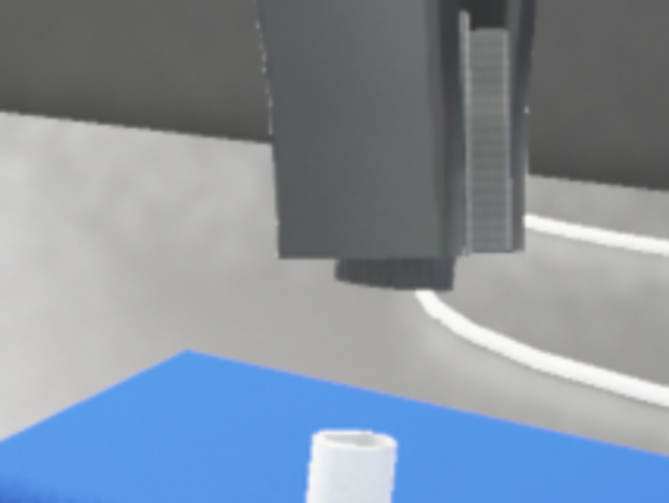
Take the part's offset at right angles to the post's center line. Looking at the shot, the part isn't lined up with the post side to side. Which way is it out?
Right
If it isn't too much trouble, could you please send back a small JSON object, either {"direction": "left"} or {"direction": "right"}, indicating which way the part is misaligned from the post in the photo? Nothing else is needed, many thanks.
{"direction": "right"}
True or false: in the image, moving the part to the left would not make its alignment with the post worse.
True
